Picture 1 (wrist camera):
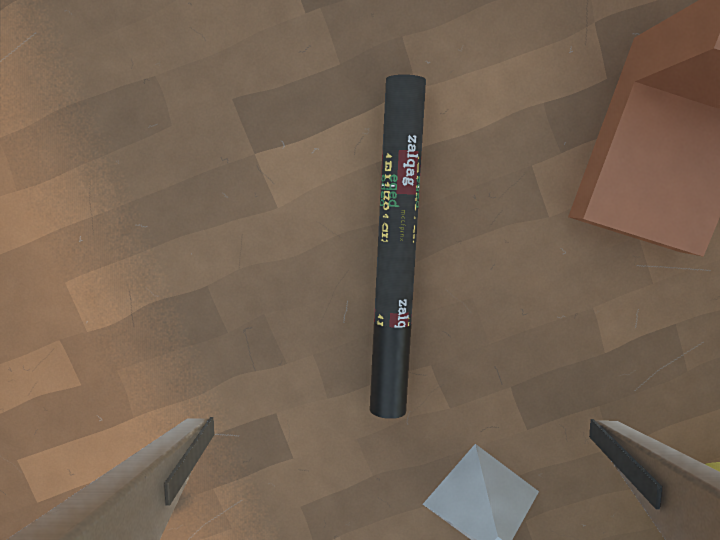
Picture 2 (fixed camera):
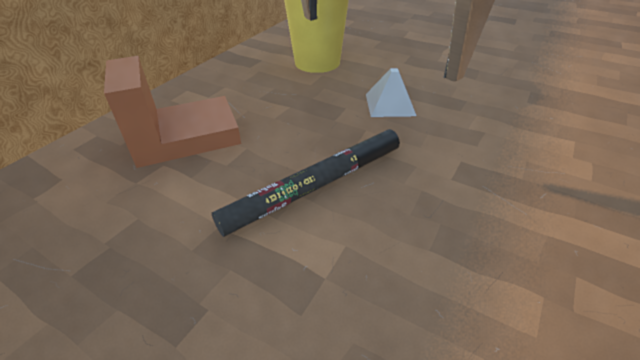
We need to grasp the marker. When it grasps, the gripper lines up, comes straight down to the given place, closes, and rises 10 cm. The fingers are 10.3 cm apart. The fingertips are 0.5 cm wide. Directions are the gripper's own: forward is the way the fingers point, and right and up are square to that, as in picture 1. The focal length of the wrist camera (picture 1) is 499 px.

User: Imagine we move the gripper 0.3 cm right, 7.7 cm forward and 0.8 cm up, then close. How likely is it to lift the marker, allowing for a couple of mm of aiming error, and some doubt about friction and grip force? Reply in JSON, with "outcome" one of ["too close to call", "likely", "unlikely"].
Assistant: {"outcome": "too close to call"}

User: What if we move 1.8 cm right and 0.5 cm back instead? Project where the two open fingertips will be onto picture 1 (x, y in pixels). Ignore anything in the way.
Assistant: (275, 434) and (665, 436)

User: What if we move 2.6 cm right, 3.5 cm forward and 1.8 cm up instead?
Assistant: (319, 330) and (625, 331)
